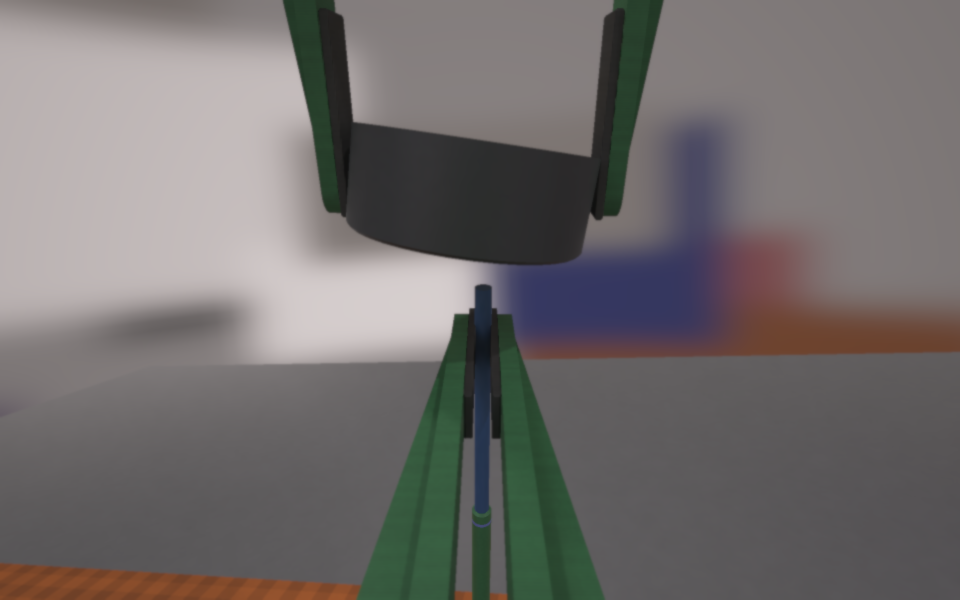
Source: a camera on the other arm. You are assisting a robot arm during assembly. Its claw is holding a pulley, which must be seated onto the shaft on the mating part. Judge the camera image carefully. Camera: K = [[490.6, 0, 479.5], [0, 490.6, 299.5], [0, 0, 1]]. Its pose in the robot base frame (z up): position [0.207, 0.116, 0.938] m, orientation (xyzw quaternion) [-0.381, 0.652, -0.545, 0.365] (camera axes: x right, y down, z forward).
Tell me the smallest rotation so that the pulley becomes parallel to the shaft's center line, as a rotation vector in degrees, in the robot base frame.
[-10, -2, -3]
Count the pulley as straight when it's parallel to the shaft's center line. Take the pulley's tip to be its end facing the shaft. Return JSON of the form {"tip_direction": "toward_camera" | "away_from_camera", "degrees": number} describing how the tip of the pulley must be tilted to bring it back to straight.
{"tip_direction": "away_from_camera", "degrees": 6}
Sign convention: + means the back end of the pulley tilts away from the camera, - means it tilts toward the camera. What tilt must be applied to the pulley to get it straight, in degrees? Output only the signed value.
-6
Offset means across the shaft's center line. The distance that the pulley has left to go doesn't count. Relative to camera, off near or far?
Near
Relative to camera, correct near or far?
Far
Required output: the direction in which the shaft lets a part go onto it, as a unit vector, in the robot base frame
[0.27, -0.07, -0.96]
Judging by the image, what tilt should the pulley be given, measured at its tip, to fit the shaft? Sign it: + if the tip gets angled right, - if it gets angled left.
8°
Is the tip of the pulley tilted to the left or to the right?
The tip is tilted to the left.
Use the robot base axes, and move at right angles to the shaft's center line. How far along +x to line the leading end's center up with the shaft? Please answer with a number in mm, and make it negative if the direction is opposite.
-0.1
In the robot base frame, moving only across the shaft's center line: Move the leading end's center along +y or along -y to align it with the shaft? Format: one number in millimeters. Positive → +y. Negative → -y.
-4.5
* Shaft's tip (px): (483, 287)
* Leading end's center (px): (465, 235)
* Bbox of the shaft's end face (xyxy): [474, 284, 492, 290]
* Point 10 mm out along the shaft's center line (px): (483, 246)
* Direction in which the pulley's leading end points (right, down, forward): [-0.14, 0.94, 0.30]
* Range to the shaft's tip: 11.4 cm
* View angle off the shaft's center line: 68°
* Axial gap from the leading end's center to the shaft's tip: 13.1 mm
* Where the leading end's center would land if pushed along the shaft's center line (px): (465, 290)
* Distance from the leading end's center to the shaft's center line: 4.5 mm
